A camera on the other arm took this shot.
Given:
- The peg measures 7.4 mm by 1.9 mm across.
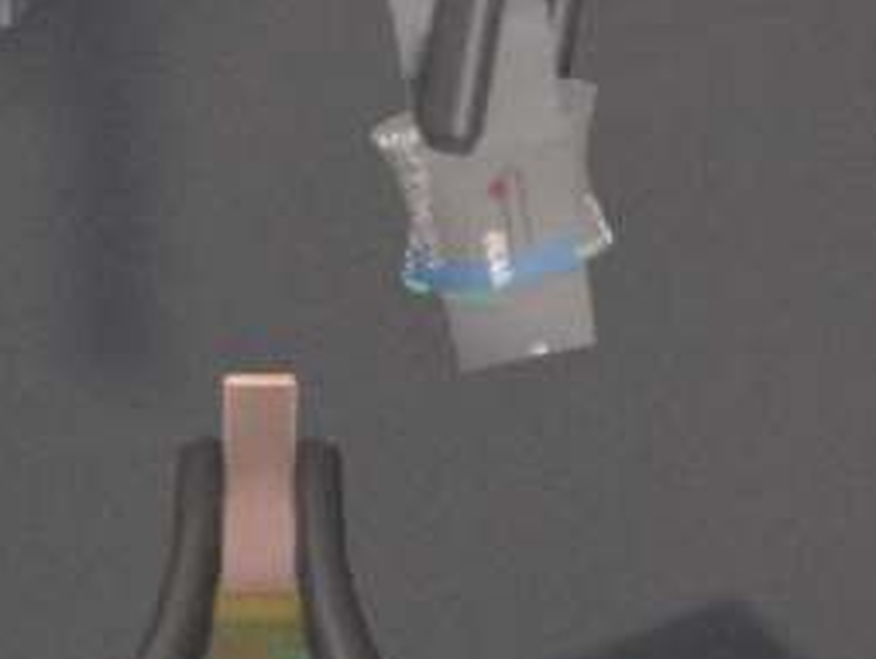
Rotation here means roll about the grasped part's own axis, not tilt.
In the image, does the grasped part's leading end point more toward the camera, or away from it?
Away
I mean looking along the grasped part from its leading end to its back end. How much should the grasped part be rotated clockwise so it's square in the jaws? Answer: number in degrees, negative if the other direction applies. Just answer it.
-29
